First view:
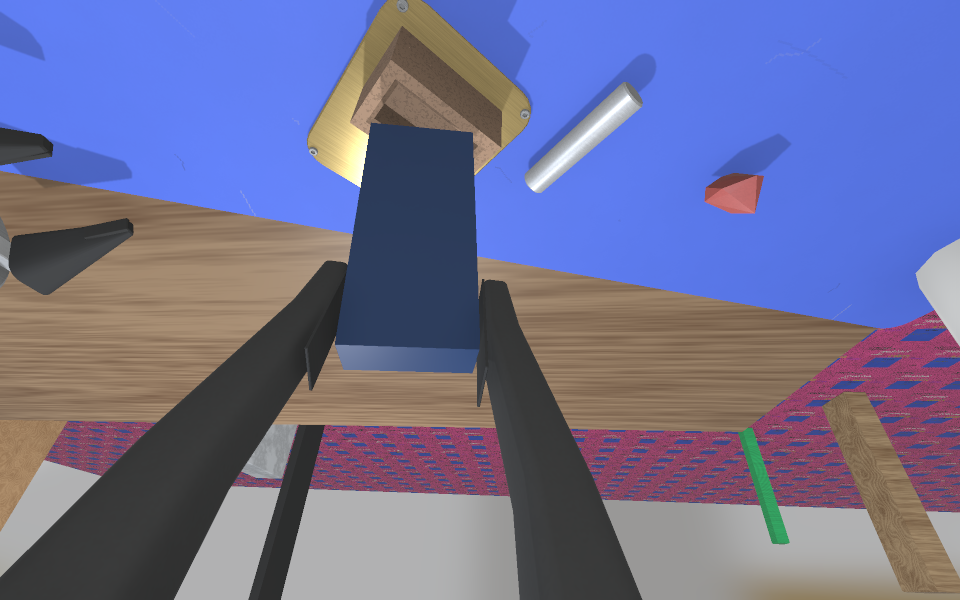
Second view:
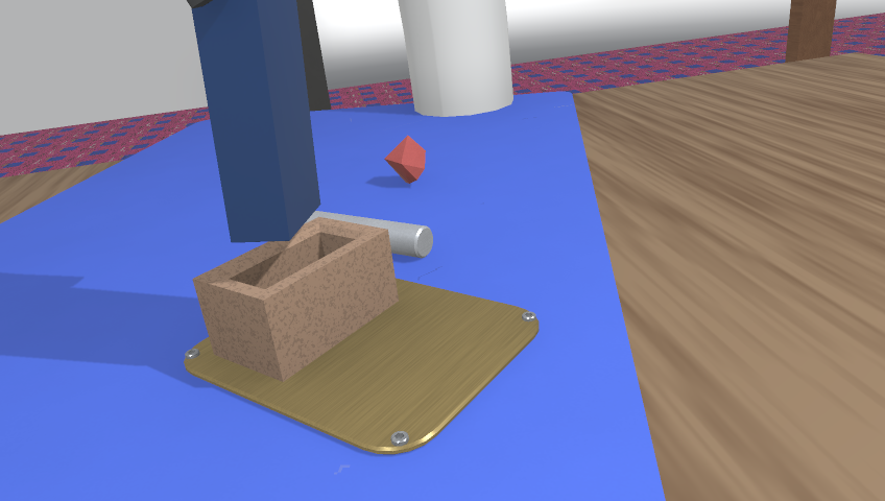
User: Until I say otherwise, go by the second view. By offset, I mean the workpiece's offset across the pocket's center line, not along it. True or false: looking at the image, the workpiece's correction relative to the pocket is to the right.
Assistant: True
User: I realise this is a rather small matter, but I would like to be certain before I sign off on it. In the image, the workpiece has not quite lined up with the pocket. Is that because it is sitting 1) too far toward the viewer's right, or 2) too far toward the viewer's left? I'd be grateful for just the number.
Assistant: 2
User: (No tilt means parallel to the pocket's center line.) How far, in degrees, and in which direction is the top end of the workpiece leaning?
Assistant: 4° to the right
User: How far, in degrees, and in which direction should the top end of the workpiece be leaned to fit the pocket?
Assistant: 4° to the left
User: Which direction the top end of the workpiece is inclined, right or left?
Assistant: It is inclined to the right.
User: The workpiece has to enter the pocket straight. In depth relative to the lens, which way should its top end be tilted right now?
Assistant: Toward the lens
